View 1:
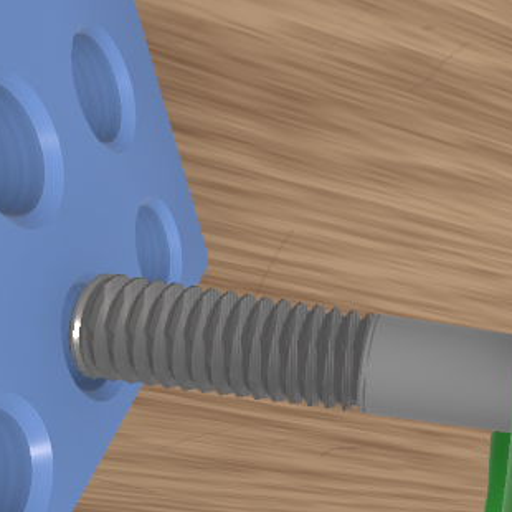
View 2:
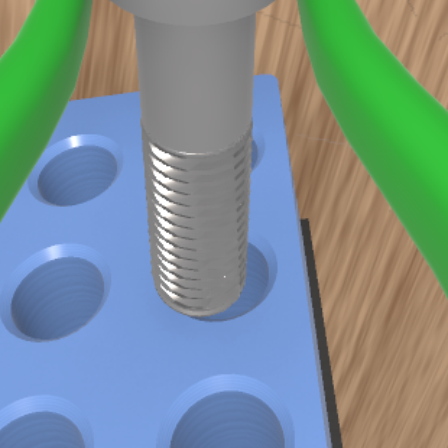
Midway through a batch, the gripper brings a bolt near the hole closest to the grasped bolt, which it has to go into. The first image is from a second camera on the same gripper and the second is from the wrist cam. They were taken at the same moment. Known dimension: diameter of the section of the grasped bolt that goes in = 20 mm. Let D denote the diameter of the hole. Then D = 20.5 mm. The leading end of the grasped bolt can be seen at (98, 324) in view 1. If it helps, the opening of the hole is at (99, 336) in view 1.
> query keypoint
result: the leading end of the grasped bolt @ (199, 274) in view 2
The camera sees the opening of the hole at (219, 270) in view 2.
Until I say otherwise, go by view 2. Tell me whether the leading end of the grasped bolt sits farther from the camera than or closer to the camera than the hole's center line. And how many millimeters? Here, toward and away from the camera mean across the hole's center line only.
1.3 mm closer
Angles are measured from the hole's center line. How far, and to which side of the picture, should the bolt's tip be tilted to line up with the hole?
8° to the right
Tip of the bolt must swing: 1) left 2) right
2
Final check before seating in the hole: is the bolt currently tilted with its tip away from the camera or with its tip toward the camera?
It is tilted with its tip 8° away from the camera.
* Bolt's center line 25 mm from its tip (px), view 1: (240, 344)
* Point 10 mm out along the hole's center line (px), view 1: (156, 334)
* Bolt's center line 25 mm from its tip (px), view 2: (198, 198)
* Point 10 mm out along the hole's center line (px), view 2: (212, 237)
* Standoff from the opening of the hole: 1.9 mm
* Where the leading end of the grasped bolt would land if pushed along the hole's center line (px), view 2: (201, 280)
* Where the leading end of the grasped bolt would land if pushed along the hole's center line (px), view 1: (87, 325)
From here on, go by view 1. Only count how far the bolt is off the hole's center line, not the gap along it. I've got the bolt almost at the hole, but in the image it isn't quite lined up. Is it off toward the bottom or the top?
top
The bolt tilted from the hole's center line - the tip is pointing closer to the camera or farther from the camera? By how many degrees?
1 degree farther
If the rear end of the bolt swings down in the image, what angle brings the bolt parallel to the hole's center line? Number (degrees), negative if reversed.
-11
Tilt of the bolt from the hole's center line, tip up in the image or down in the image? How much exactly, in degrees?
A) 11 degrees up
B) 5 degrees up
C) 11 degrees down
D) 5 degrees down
A
